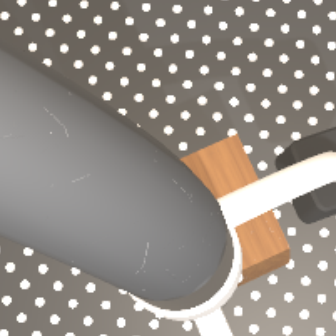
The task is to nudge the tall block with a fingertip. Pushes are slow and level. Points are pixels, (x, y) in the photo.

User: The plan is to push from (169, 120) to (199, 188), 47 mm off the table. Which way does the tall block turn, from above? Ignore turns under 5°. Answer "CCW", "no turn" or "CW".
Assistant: CCW
